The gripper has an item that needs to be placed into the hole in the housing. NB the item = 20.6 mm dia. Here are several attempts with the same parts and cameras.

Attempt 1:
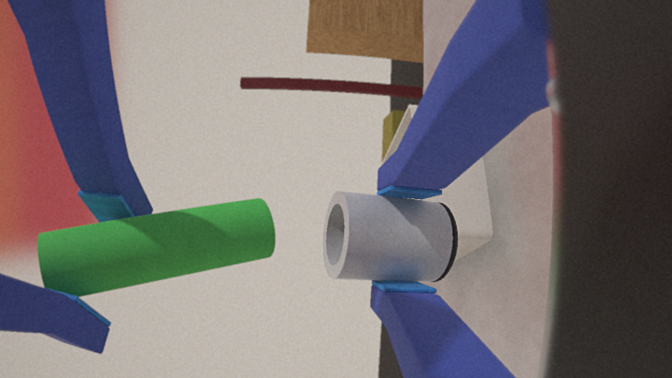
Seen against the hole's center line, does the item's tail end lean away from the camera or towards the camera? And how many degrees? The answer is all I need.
16 degrees towards
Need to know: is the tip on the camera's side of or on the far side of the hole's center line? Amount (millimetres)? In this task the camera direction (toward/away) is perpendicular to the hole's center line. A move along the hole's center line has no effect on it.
6.9 mm to the far side
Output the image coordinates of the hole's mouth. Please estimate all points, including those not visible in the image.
(334, 234)
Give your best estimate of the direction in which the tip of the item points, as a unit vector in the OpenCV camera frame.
[0.81, -0.16, 0.56]
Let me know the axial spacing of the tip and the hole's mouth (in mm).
23.6

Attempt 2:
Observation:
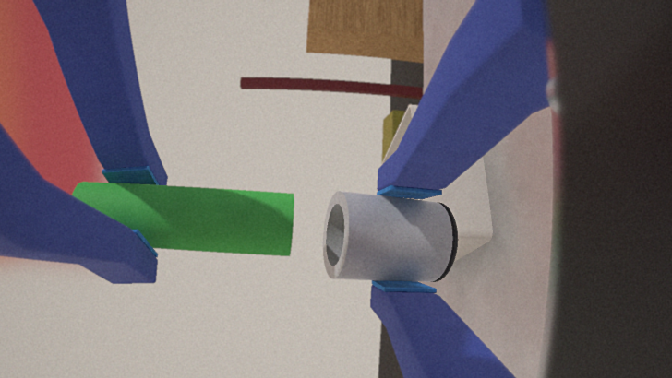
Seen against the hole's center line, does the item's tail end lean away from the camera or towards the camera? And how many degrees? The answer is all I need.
7 degrees away
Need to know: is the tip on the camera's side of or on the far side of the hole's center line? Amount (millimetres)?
0.9 mm to the camera's side
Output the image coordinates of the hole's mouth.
(334, 234)
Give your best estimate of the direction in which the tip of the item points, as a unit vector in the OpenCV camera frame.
[0.98, 0.06, 0.21]
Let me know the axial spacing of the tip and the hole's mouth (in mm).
15.2

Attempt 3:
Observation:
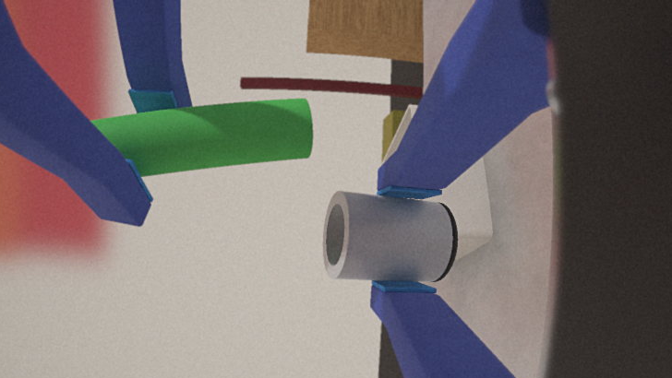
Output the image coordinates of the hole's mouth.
(334, 234)
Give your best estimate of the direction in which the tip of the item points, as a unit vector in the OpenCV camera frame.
[0.94, -0.13, 0.32]
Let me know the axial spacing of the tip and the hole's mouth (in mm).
13.2

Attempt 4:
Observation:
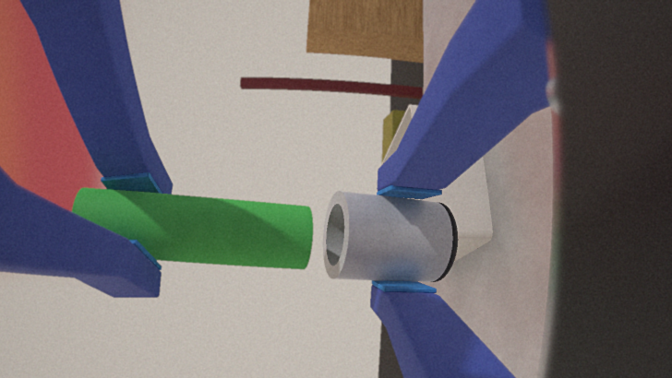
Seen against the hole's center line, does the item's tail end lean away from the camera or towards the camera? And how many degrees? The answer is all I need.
0 degrees
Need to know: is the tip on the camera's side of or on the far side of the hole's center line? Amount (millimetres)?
3.0 mm to the camera's side
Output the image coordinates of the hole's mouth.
(334, 234)
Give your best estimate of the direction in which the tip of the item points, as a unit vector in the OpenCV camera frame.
[0.94, 0.07, 0.33]
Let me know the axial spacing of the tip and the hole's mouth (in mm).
10.7

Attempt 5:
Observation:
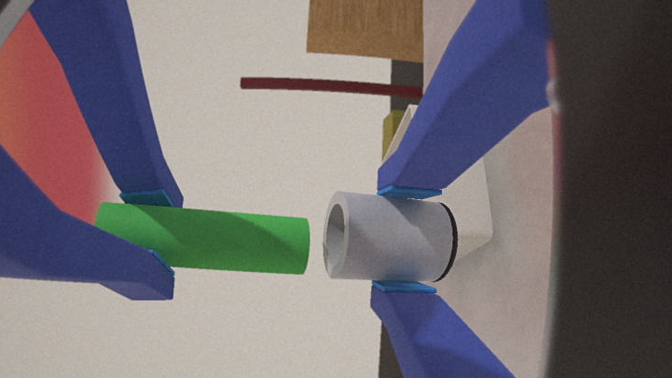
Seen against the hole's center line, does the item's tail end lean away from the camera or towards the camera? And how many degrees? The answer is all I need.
0 degrees
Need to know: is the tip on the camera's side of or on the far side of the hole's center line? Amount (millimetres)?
11.9 mm to the far side
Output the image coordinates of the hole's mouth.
(334, 234)
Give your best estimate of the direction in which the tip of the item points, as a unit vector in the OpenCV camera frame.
[0.94, 0.07, 0.33]
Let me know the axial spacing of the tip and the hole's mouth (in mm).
7.9

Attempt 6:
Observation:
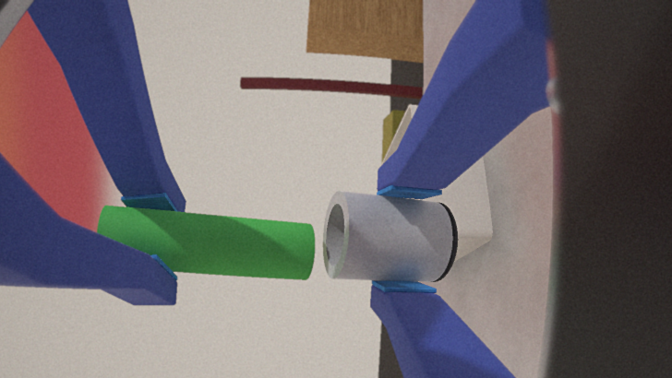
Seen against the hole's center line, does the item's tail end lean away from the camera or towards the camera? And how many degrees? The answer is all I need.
2 degrees towards
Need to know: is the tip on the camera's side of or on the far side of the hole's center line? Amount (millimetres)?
12.1 mm to the far side
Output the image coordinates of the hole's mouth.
(334, 234)
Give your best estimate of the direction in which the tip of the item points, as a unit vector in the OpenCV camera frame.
[0.93, 0.08, 0.36]
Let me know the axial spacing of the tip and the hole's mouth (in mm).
6.3

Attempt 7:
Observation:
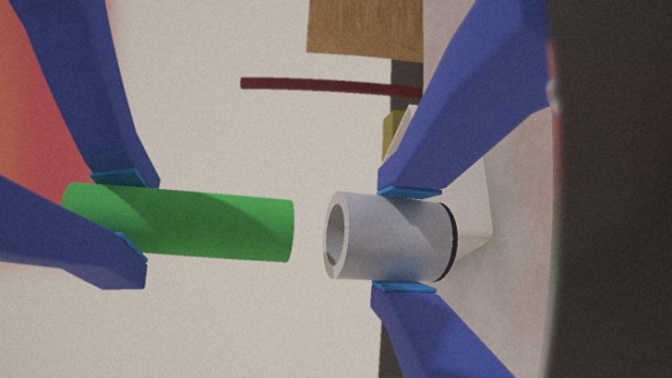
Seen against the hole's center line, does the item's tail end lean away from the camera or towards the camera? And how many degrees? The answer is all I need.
0 degrees
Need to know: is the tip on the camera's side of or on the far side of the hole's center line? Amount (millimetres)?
0.0 mm
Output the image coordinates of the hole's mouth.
(334, 234)
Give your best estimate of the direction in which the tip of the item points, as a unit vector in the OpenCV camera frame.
[0.94, 0.07, 0.33]
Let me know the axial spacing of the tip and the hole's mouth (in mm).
15.9

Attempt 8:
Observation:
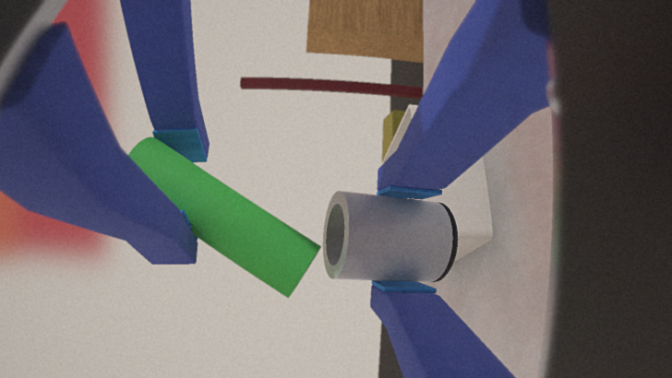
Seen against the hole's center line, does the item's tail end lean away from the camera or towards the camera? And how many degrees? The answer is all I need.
16 degrees away
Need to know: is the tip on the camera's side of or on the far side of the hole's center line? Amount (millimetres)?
0.8 mm to the far side
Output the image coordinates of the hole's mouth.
(334, 234)
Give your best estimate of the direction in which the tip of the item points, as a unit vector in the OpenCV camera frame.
[0.84, 0.54, 0.02]
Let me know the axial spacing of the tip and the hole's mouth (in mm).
9.3
